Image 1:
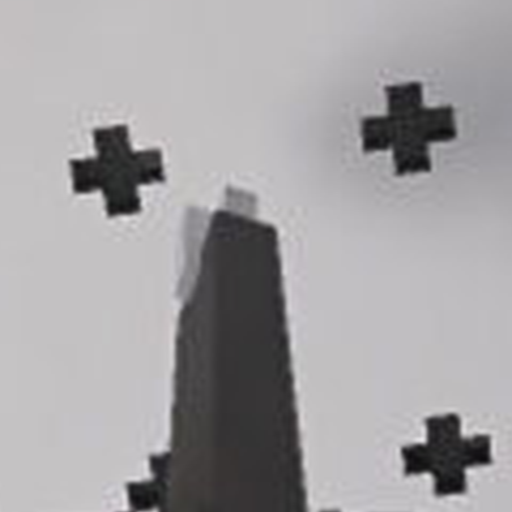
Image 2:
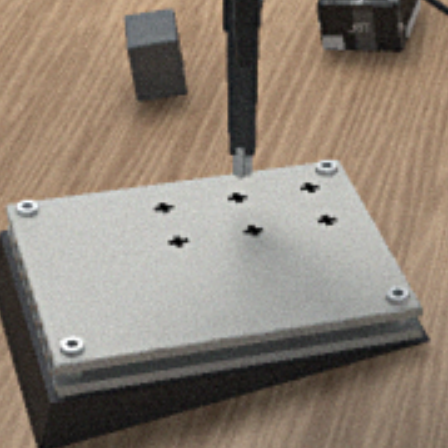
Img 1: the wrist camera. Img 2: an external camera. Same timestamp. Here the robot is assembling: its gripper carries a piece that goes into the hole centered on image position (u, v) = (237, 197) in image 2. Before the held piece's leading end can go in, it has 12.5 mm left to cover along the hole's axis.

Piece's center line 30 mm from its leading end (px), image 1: (229, 447)
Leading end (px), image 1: (226, 231)

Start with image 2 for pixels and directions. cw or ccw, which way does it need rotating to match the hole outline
ccw

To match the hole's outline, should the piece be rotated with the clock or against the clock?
against
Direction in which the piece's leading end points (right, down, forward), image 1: [0.01, -0.45, 0.89]
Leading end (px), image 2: (242, 173)
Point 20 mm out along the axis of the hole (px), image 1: (106, 288)
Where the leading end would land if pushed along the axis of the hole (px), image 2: (242, 210)

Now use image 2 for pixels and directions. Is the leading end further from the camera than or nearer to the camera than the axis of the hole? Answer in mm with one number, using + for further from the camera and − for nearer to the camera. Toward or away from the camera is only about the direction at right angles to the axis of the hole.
-6.6

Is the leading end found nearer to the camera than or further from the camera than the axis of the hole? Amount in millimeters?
Nearer, 6.6 mm
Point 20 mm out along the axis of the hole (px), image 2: (237, 139)

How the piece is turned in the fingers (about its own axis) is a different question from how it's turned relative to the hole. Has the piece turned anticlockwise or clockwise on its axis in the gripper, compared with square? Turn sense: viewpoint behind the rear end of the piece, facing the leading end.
Clockwise
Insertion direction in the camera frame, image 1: [0.01, -0.45, 0.89]
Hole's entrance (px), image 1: (117, 171)
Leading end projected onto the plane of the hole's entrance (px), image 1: (225, 161)
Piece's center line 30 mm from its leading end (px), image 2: (242, 83)

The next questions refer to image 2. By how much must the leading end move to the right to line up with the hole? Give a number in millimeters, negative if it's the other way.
-1.3

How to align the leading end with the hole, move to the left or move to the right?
Left
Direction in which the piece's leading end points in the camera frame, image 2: [-0.04, 0.84, 0.54]
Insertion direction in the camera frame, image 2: [-0.04, 0.84, 0.54]
